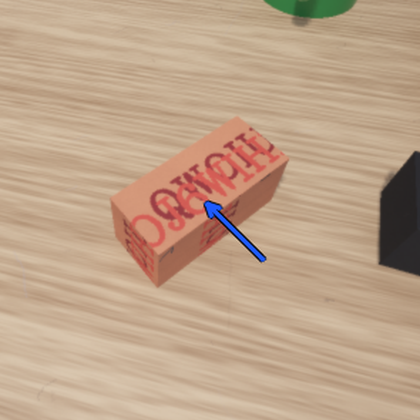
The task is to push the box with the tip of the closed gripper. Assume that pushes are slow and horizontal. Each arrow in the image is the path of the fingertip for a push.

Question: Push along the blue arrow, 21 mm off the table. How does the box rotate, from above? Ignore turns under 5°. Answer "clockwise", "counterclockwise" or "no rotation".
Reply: no rotation
